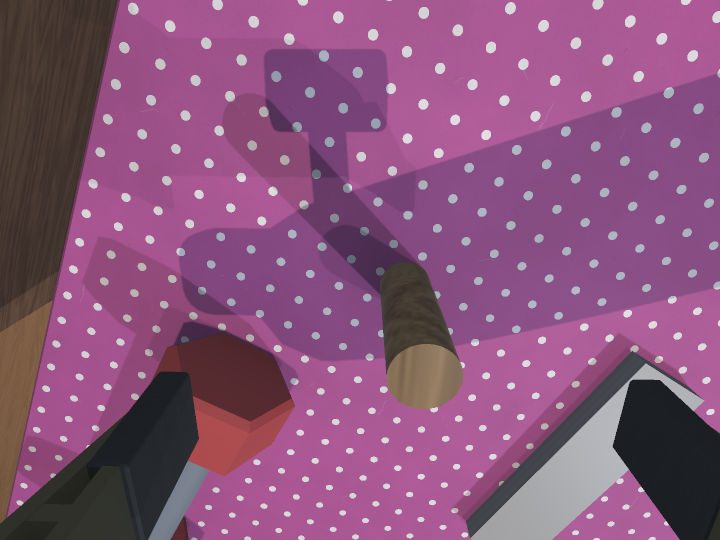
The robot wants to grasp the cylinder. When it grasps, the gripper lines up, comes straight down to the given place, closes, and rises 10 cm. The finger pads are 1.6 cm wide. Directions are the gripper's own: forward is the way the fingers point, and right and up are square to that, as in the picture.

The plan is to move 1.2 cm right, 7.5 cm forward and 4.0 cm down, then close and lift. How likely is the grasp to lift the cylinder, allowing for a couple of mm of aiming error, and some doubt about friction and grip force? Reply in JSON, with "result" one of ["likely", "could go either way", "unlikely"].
{"result": "unlikely"}
